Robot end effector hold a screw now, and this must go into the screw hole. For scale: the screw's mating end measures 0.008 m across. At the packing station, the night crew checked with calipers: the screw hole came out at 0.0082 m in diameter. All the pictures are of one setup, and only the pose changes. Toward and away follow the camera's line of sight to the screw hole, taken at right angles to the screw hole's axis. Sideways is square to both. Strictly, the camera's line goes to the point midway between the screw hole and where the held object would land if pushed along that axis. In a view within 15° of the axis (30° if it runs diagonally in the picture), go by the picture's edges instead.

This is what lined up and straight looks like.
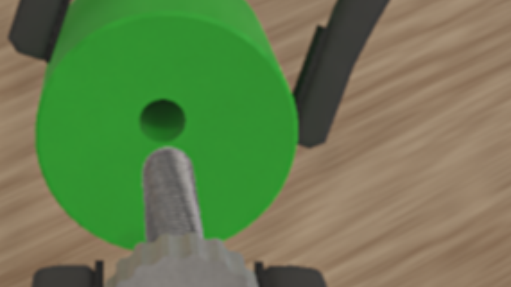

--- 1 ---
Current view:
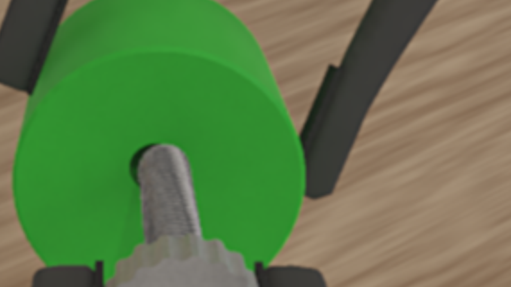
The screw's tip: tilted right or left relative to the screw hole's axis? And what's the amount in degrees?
Left, 1 degree
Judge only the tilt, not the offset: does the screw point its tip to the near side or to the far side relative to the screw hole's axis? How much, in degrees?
Near side, 1 degree
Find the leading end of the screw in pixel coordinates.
[164, 166]
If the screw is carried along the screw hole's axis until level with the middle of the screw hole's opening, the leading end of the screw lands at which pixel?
[164, 165]
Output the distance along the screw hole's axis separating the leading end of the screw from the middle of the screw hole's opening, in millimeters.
0.2 mm

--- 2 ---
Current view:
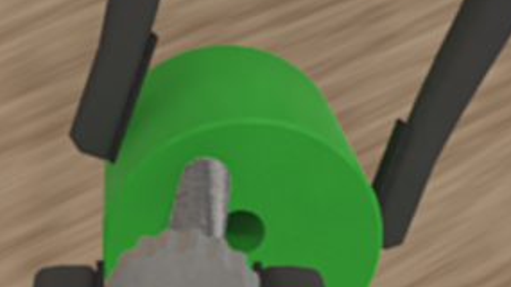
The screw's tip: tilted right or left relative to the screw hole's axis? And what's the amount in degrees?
Right, 7 degrees
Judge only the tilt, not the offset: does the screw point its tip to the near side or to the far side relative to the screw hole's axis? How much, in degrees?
Far side, 4 degrees
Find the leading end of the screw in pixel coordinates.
[205, 179]
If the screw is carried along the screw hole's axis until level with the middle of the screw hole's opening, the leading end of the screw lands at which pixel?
[205, 176]
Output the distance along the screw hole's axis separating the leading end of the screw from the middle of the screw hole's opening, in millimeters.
1.1 mm

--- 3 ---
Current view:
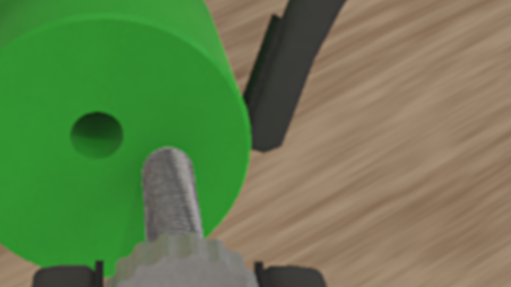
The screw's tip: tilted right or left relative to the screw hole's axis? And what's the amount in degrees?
Right, 2 degrees
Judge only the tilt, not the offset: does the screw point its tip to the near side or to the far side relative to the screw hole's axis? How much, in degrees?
Far side, 5 degrees
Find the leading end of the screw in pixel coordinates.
[167, 169]
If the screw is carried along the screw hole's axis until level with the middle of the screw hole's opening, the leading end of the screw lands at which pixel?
[167, 167]
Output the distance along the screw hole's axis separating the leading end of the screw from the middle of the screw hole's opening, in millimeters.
0.5 mm

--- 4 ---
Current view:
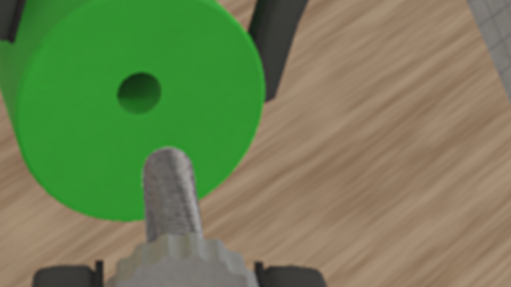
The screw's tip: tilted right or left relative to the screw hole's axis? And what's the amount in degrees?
Right, 10 degrees
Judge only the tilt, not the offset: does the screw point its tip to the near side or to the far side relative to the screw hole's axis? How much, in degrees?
Far side, 10 degrees
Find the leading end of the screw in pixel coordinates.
[167, 169]
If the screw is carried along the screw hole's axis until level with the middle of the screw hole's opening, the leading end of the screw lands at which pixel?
[127, 101]
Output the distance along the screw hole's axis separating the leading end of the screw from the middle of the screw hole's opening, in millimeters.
26.2 mm
